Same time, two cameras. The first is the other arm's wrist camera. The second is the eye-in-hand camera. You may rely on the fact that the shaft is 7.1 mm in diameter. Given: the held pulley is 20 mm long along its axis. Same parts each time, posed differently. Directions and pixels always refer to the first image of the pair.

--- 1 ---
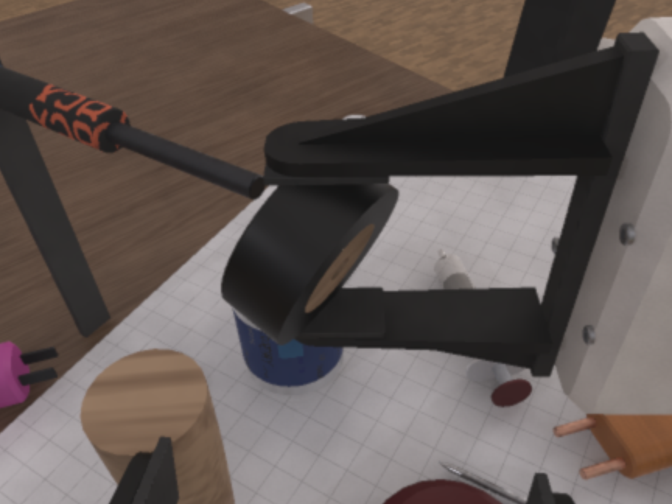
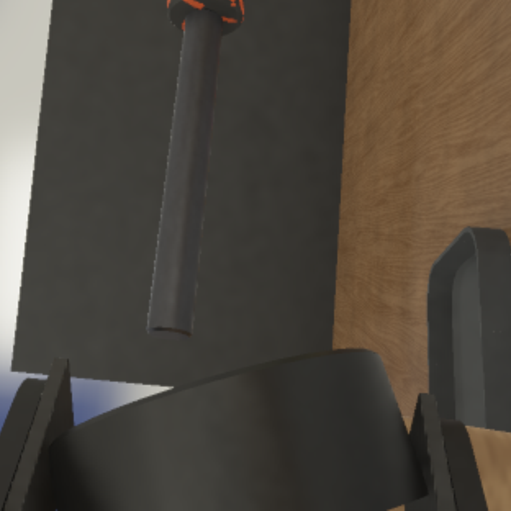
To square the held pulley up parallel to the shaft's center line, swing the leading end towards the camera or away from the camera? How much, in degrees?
15° away
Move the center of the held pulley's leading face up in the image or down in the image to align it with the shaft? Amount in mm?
6.8 mm up
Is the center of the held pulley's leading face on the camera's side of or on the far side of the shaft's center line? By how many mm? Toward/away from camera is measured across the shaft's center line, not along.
4.5 mm to the far side
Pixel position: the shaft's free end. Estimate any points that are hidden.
(258, 188)

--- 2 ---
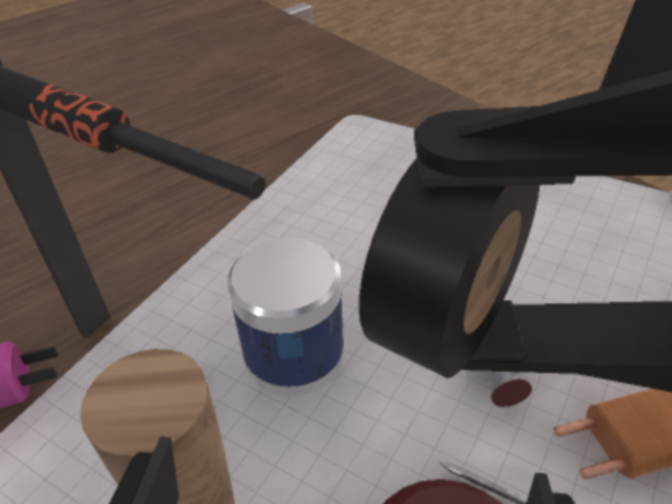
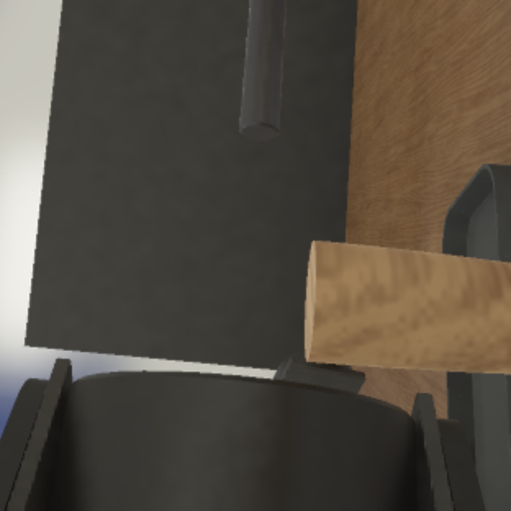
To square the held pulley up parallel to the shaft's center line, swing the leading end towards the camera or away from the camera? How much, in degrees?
0°
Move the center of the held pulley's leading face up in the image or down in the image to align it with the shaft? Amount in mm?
1.4 mm down
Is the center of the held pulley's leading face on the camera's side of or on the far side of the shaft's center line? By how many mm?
1.1 mm to the far side
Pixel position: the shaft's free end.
(258, 188)

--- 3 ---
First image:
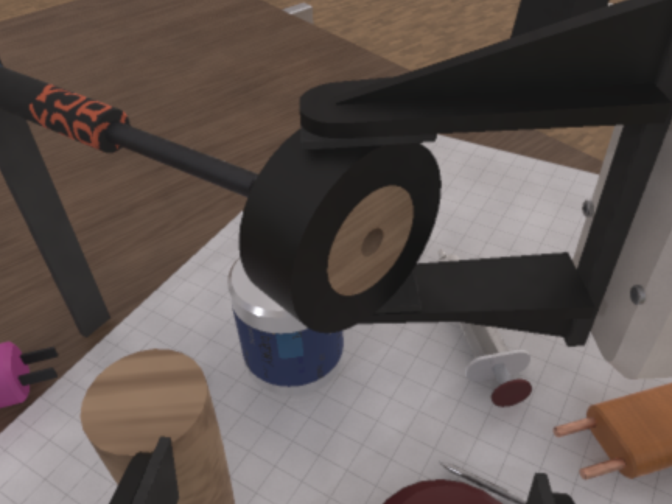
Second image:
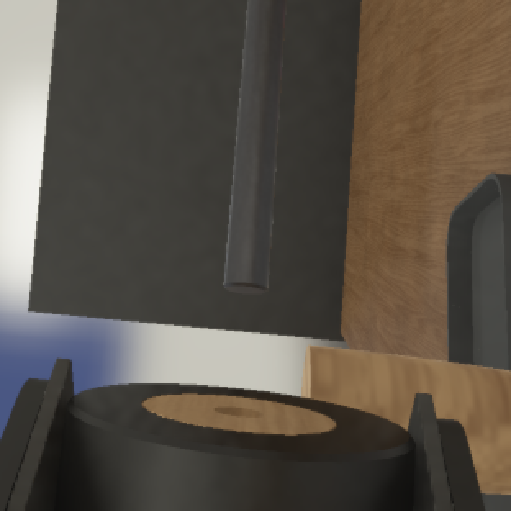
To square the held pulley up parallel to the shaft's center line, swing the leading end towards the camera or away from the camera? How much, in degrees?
9° towards
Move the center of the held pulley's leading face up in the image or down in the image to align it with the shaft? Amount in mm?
0.7 mm down
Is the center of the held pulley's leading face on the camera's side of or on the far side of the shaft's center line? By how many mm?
1.2 mm to the far side
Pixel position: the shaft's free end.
(258, 188)
